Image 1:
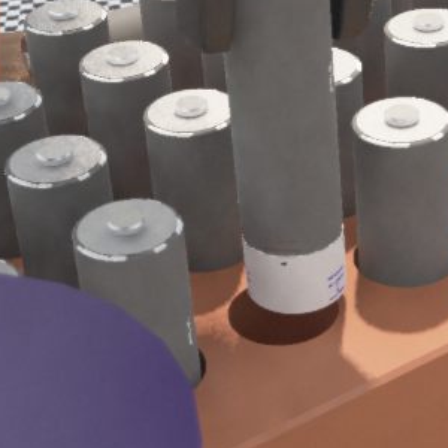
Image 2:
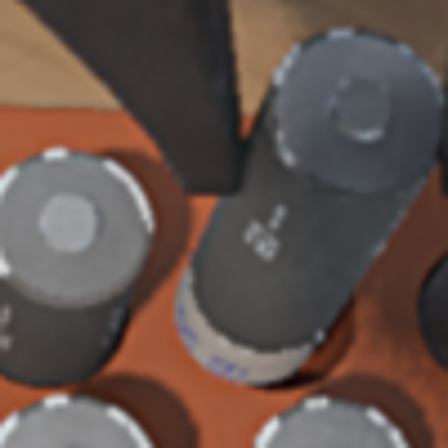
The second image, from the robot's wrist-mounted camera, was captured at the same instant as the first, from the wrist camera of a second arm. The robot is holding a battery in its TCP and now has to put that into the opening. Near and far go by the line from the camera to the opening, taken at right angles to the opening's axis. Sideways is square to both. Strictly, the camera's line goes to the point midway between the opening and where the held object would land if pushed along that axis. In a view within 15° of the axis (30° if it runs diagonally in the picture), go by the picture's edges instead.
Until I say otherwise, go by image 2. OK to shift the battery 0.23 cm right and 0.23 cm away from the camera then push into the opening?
Yes. It's already straight, so go ahead.
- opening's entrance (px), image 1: [283, 310]
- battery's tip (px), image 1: [296, 285]
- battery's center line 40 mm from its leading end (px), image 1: [276, 35]
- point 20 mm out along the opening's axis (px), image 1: [273, 191]
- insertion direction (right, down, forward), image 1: [0.07, 0.88, 0.47]
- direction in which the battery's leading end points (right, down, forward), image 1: [0.08, 0.87, 0.48]
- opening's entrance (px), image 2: [275, 311]
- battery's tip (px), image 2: [248, 312]
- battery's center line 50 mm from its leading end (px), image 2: [359, 112]
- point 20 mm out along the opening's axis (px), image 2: [314, 244]
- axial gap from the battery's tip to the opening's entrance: 0.26 cm
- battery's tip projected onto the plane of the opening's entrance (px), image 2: [244, 319]
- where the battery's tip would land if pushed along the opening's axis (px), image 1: [298, 299]

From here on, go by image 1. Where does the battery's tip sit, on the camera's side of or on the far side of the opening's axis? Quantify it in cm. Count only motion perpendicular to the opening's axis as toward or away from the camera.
far side, 0.23 cm

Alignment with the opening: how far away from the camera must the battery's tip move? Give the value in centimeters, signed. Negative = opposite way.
-0.23
